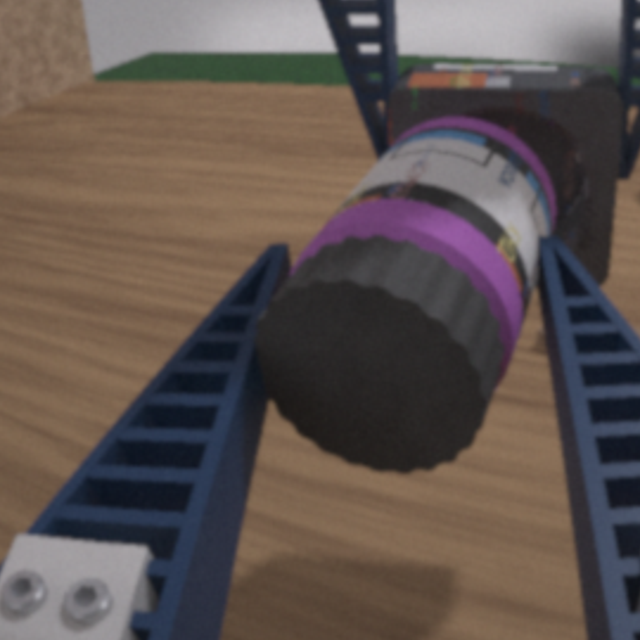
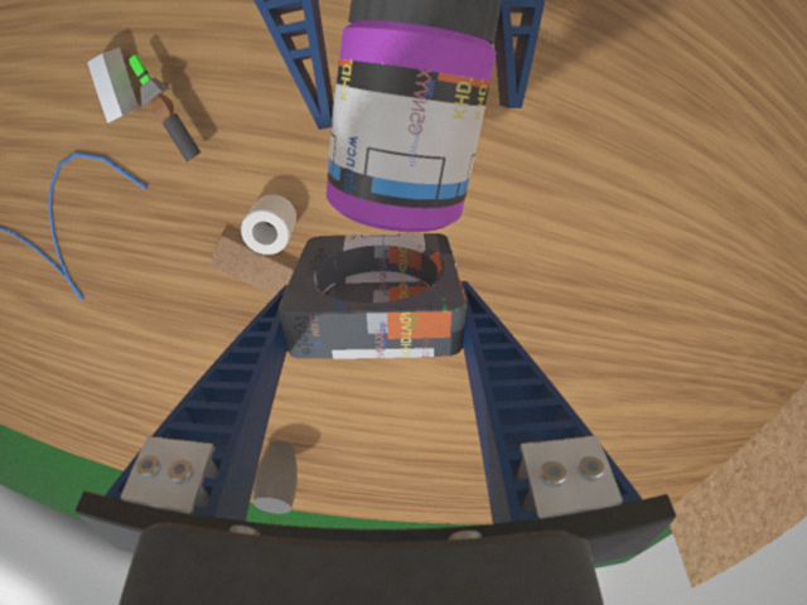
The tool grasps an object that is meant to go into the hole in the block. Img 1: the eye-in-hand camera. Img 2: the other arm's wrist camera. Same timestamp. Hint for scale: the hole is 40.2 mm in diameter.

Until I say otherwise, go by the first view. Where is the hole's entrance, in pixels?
[502, 194]
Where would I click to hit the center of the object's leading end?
[466, 199]
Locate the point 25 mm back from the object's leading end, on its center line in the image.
[431, 262]
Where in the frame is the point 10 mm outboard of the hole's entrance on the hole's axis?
[500, 215]
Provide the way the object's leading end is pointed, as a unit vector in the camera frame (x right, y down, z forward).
[0.26, -0.50, 0.82]
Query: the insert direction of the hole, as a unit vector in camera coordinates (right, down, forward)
[0.10, -0.54, 0.84]
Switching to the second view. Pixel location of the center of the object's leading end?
[393, 206]
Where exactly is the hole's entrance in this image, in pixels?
[375, 265]
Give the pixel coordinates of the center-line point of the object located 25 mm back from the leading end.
[407, 116]
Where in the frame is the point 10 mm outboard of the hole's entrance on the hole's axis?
[374, 236]
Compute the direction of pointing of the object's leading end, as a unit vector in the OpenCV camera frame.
[-0.15, 0.82, 0.55]
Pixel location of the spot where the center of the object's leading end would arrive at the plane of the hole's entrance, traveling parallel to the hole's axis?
[395, 281]
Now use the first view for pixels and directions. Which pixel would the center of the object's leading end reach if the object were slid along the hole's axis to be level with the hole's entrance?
[475, 151]
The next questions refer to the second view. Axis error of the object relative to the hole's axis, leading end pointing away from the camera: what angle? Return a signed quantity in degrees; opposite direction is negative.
1.8
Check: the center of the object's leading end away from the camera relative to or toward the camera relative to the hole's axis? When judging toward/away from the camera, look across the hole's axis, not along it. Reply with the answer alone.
Toward
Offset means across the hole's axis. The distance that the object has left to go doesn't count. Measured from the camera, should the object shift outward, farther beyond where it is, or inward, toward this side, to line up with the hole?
Outward
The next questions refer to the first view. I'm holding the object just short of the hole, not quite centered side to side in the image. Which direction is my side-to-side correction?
Rightward.
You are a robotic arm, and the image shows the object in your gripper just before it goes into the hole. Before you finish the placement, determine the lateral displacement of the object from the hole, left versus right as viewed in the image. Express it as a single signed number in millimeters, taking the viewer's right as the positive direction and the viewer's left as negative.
-7.6 mm
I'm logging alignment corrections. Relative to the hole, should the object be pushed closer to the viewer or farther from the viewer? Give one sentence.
It should be pushed farther from the viewer.
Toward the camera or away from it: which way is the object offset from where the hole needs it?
Toward
